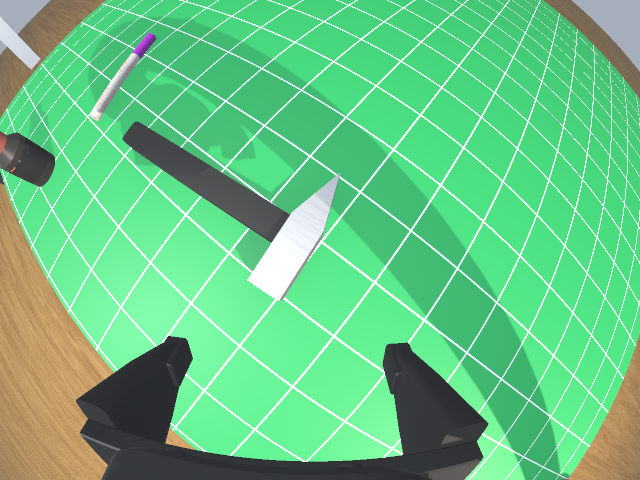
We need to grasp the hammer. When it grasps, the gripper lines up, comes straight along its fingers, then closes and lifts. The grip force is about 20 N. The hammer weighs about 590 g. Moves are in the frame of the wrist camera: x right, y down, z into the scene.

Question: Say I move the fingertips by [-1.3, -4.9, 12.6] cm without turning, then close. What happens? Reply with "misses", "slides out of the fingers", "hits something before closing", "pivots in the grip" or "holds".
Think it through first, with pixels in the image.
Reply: Open fingertips: [242, 230] and [333, 231]
Their height above the table: 2.1 cm
Way in: clear.
The fingers overlap it by 1.1 cm from their tips.
They meet a corner or a slope.
That's too steep for friction to hold.
Answer: slides out of the fingers
